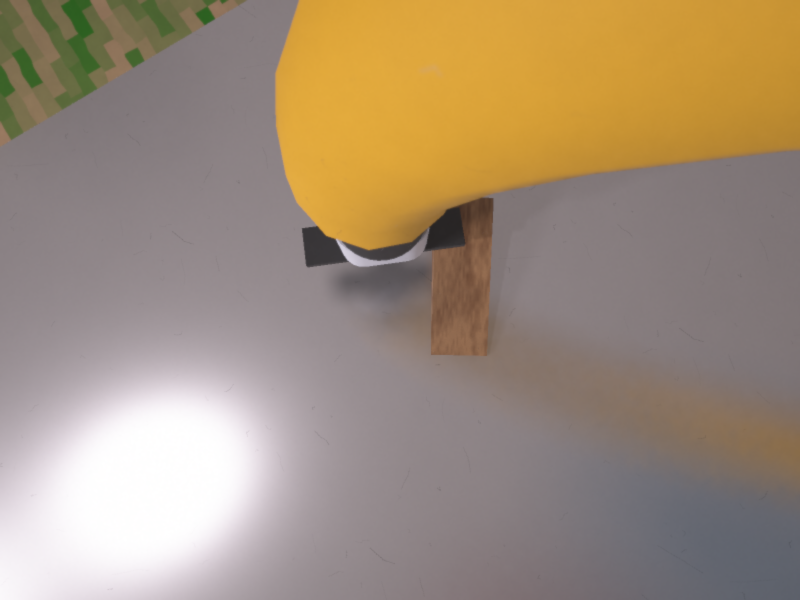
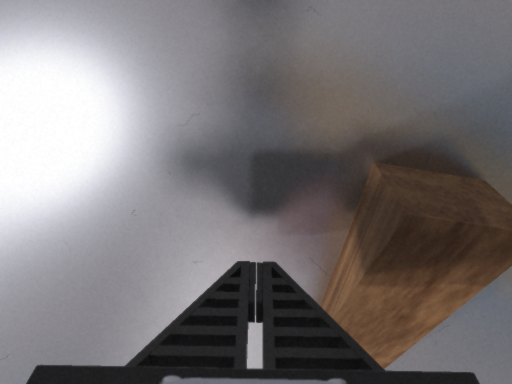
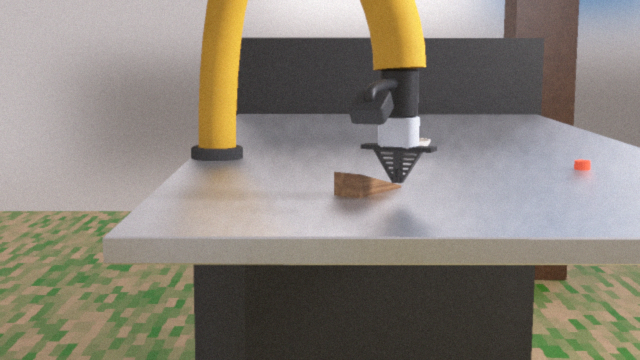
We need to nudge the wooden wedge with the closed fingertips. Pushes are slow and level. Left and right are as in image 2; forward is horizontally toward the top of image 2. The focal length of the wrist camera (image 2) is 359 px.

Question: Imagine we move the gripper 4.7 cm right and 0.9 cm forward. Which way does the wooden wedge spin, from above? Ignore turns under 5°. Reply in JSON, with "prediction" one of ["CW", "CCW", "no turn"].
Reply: {"prediction": "CW"}

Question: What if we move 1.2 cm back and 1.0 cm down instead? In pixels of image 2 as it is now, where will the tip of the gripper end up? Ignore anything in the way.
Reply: (256, 276)

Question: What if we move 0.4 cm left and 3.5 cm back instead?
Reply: (246, 338)
